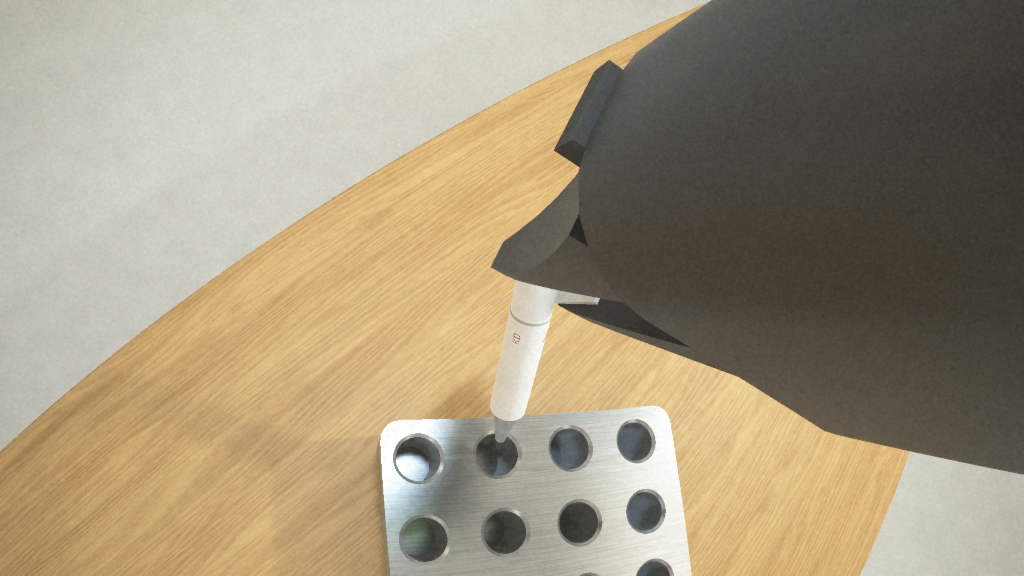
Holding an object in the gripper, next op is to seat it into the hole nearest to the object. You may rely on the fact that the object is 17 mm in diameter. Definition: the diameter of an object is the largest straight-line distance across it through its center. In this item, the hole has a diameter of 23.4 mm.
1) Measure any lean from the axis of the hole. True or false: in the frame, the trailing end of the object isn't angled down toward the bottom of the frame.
True
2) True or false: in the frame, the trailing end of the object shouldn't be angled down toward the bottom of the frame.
False
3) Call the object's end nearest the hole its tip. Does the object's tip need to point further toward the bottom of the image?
No
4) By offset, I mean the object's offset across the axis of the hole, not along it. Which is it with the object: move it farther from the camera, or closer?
Move it farther from the camera, 1.1 mm.
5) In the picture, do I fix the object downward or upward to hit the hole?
Fix it downward in the picture.
